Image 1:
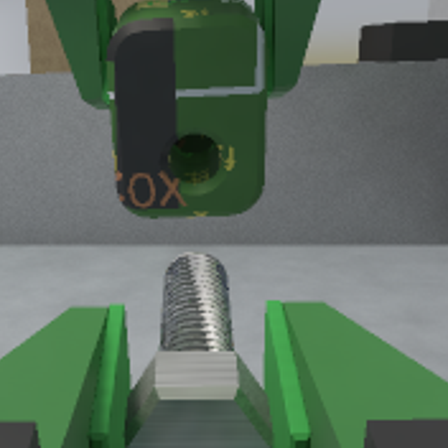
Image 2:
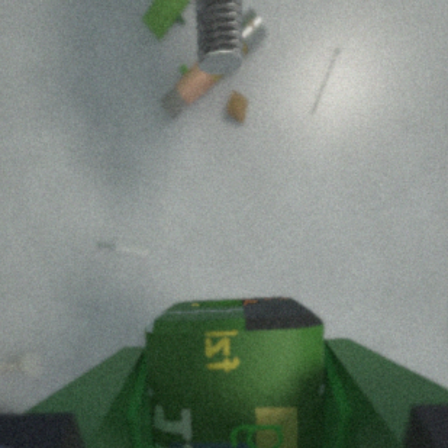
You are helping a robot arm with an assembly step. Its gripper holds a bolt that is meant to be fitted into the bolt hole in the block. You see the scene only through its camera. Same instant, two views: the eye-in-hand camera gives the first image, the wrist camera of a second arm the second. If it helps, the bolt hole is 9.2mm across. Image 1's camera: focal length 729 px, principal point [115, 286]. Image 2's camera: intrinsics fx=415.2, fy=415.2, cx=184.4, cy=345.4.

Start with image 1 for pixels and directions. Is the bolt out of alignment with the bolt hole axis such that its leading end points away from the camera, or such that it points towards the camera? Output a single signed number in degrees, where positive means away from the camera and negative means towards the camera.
0
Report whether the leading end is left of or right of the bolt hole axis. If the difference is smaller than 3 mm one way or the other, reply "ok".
ok
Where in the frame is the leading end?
[195, 277]
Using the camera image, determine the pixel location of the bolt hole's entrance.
[194, 162]
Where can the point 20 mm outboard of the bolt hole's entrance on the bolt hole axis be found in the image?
[196, 210]
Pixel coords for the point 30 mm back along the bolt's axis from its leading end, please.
[197, 444]
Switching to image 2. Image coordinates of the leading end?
[220, 65]
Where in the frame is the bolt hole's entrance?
[226, 303]
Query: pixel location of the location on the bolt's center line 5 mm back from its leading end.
[219, 31]
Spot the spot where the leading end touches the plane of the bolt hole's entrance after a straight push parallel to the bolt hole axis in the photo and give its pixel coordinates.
[229, 303]
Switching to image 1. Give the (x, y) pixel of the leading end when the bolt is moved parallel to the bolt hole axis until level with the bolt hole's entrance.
[192, 162]
